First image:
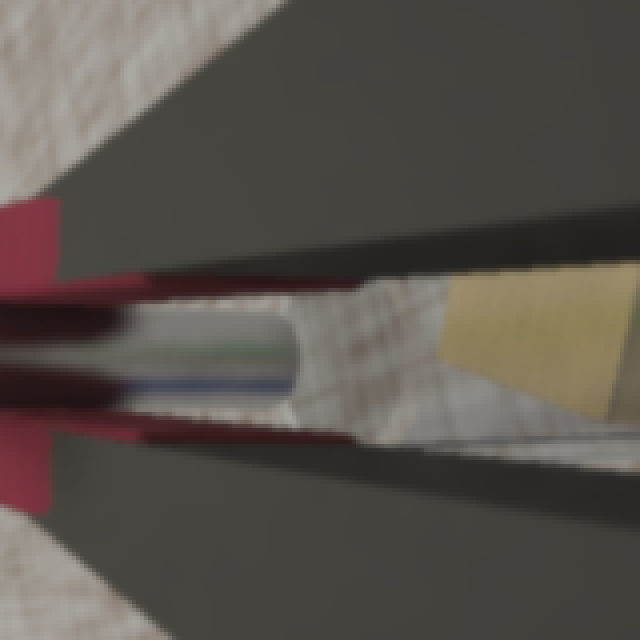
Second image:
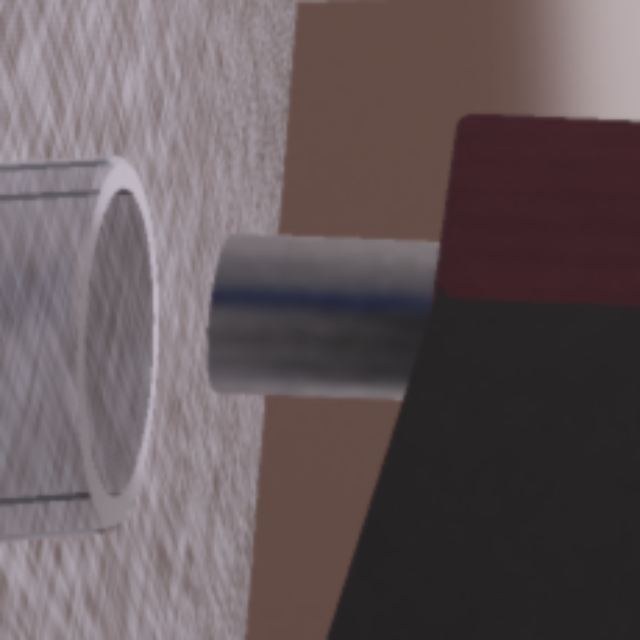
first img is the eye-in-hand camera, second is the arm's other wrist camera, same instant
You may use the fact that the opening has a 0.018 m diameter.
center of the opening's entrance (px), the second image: (122, 337)
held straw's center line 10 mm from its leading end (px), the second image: (385, 318)
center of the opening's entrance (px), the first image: (336, 356)
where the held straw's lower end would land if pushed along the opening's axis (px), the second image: (127, 318)
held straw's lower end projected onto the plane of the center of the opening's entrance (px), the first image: (325, 358)
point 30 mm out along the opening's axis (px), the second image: (608, 305)
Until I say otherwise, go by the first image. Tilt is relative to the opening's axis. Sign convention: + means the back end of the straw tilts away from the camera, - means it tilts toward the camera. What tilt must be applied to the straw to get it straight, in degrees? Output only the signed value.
+5
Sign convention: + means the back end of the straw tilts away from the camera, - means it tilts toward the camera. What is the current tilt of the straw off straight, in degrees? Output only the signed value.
-5
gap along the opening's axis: 6.0 mm
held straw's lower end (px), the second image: (225, 311)
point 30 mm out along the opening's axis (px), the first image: (23, 369)
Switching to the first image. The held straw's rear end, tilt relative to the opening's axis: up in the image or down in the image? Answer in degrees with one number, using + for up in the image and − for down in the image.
+3
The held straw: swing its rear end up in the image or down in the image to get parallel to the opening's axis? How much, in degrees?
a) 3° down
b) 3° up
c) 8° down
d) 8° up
a
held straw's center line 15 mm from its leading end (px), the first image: (118, 357)
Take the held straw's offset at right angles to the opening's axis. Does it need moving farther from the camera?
No.
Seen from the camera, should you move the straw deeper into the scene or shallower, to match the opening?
Shallower
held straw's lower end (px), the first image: (264, 360)
